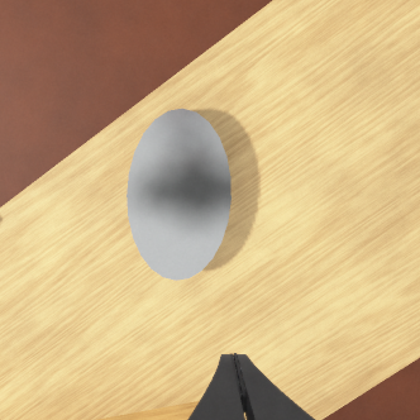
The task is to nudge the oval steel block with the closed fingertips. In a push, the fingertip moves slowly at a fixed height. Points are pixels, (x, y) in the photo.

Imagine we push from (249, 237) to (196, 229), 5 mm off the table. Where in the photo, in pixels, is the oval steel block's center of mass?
(179, 195)

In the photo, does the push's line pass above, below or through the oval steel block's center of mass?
Below it

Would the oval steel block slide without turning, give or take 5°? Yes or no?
No
